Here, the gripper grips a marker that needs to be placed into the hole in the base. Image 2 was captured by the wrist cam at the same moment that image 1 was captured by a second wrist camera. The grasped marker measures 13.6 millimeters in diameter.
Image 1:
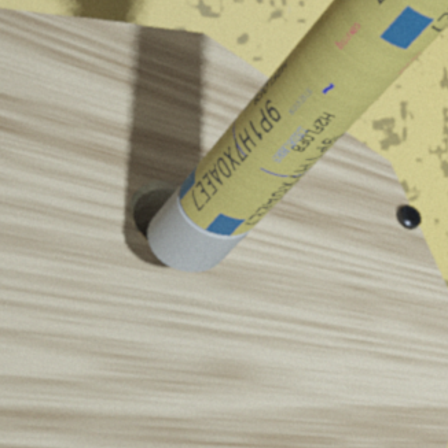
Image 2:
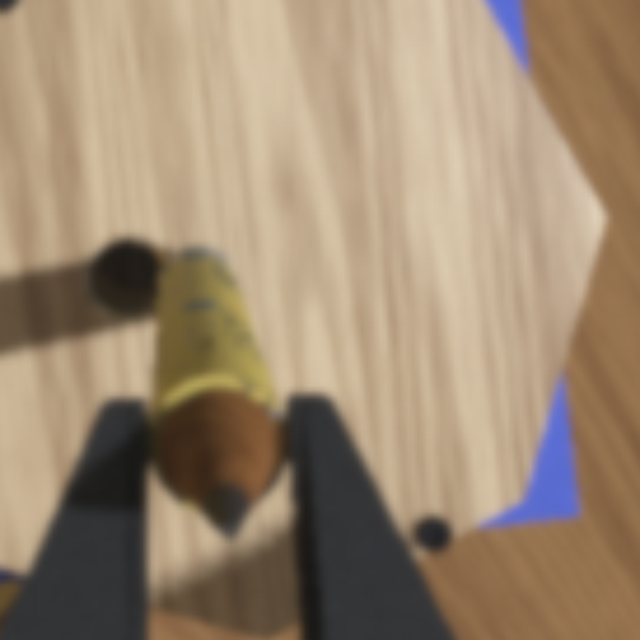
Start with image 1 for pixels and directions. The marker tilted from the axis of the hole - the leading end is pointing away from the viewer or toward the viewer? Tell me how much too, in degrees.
1° away
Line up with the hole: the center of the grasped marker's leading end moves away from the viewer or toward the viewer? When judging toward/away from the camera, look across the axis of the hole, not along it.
Away
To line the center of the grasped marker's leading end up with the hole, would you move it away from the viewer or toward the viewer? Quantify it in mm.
12.4 mm away
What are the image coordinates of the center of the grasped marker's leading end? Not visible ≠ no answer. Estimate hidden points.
[186, 241]
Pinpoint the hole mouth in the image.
[175, 215]
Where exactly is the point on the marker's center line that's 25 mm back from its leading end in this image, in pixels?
[251, 169]
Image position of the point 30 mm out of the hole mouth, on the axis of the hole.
[246, 131]
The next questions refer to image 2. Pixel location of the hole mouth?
[126, 277]
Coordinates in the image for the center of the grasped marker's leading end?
[197, 283]
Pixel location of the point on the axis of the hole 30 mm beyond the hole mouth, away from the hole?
[116, 300]
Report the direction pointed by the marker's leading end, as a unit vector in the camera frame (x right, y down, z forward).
[0.01, -0.06, 1.00]
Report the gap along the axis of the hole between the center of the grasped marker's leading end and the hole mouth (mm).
11.5
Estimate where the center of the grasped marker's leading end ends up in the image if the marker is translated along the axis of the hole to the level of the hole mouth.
[197, 275]
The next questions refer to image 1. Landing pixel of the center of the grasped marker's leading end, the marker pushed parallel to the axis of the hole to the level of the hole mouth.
[160, 271]
